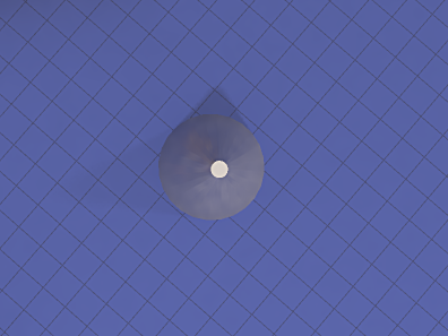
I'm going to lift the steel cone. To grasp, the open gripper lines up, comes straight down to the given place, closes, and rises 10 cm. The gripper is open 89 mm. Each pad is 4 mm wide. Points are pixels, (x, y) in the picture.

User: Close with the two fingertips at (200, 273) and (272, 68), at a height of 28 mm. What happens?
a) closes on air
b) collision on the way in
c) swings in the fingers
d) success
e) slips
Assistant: e
